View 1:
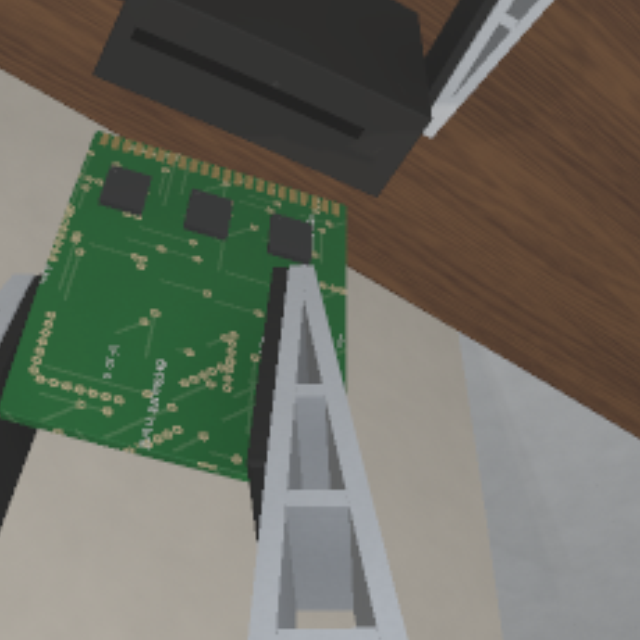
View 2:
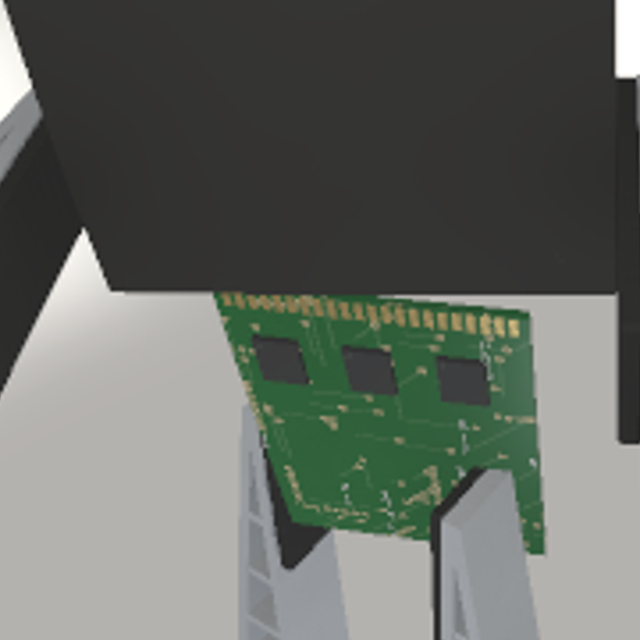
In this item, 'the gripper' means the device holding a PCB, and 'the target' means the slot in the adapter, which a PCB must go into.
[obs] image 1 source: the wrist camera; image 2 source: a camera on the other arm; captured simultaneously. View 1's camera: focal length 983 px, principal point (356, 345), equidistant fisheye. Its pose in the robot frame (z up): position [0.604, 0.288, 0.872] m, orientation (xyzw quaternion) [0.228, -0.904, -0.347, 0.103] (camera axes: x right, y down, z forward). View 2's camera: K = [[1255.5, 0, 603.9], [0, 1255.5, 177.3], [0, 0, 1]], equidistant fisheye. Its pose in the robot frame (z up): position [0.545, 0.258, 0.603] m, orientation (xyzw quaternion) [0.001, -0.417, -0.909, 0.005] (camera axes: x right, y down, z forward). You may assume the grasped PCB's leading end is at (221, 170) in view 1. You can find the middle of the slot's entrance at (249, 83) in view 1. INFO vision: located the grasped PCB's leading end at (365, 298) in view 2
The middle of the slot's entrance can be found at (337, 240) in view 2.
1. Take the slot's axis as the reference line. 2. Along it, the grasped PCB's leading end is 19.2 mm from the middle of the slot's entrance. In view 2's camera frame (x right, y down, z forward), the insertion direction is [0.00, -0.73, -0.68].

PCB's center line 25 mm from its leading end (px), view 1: (205, 261)
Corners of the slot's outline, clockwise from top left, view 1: (135, 26), (364, 128), (357, 139), (130, 39)
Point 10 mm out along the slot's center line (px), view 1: (244, 110)
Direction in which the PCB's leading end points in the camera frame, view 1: [0.00, -0.70, 0.71]
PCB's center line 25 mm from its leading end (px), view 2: (387, 406)
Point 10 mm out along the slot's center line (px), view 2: (348, 294)
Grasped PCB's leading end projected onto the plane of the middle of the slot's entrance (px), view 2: (345, 198)
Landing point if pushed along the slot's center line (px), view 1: (232, 114)

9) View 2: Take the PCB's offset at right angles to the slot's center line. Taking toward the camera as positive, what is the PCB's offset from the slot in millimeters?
-7.2 mm

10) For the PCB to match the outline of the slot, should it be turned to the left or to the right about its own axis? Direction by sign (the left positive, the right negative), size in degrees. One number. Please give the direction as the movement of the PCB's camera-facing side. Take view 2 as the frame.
-7

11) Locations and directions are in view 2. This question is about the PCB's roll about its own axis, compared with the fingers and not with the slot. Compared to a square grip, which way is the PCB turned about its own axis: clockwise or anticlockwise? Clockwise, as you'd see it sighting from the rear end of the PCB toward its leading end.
Clockwise

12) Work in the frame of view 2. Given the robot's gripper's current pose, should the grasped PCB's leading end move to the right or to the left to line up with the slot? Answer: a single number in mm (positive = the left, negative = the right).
2.1
